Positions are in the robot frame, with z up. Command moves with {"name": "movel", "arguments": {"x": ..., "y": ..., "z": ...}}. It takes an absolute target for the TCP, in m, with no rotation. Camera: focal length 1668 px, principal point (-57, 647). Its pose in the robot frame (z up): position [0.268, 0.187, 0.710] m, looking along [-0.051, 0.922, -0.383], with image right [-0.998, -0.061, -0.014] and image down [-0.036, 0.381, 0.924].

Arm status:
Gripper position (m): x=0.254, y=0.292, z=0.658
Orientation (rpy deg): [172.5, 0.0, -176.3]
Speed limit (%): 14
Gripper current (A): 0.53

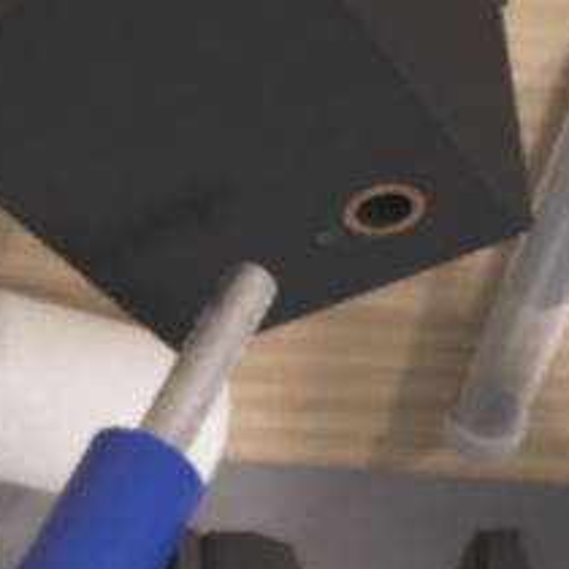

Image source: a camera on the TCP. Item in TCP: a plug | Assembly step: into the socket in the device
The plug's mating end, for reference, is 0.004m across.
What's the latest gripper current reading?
0.53 A

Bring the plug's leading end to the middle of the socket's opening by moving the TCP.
{"name": "movel", "arguments": {"x": 0.241, "y": 0.299, "z": 0.646}}
